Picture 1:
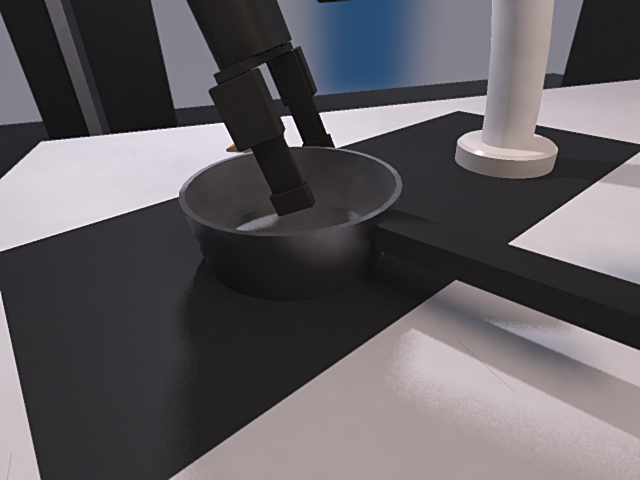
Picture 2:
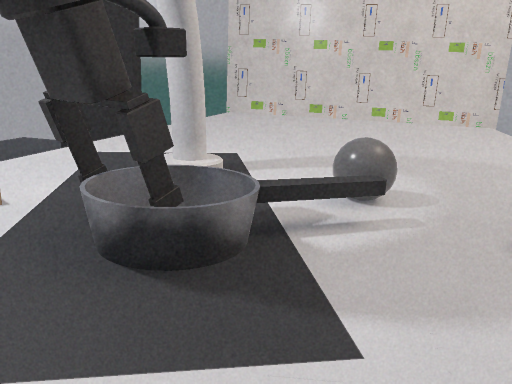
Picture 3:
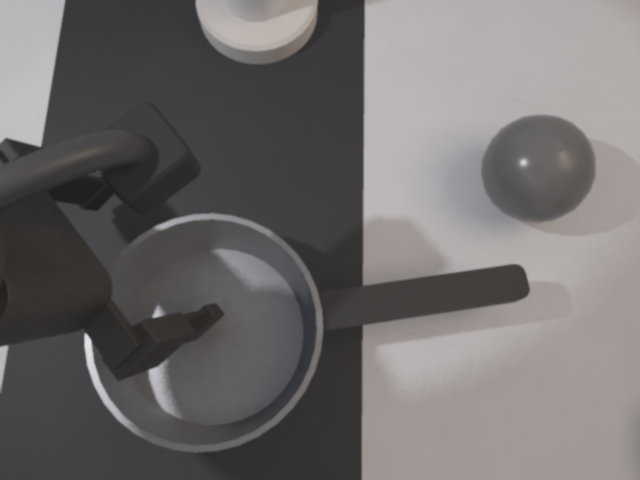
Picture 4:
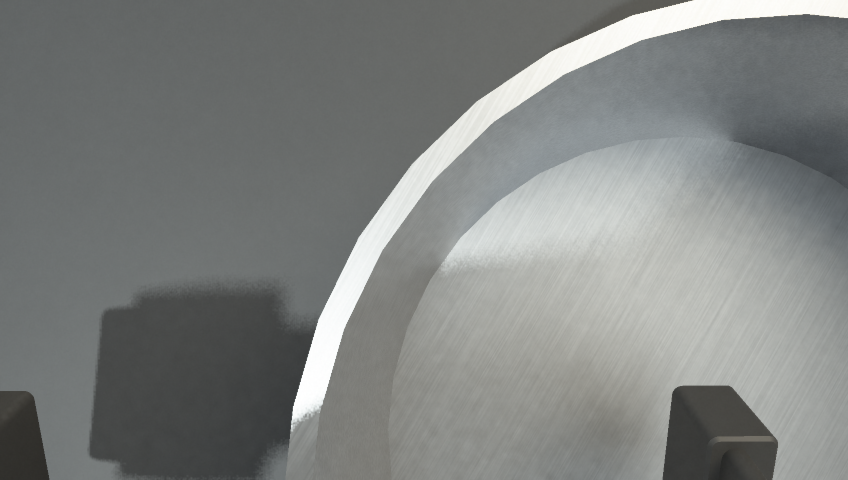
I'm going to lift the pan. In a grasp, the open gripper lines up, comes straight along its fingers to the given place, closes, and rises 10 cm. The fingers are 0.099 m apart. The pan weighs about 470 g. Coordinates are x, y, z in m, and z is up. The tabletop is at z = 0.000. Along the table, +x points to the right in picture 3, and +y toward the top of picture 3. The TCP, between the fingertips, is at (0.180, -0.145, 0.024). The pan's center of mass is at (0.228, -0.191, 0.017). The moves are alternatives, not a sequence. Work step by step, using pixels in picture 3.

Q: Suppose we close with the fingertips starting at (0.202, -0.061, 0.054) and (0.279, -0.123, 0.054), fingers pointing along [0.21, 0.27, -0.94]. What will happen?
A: Open fingertips: (187, 114) and (310, 209)
Their height above the table: 0.054 m
Way in: clear.
Between the pads: nothing. They close 0.013 m to the side of it.
Answer: The fingers miss it, and close on air.

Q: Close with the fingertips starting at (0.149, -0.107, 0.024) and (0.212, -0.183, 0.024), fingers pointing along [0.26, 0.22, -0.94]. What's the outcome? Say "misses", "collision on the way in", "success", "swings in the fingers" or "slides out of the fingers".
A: Open fingertips: (110, 198) and (201, 315)
Their height above the table: 0.024 m
Way in: clear.
The fingers overlap it by 0.028 m from their tips.
Width at the pads: 0.008 m
Once gripped, the pads press on it about 10° from head-on.
Weight: about 470 g
Center of mass: (228, 329)
That's more twist than the pads can resist.
Answer: swings in the fingers
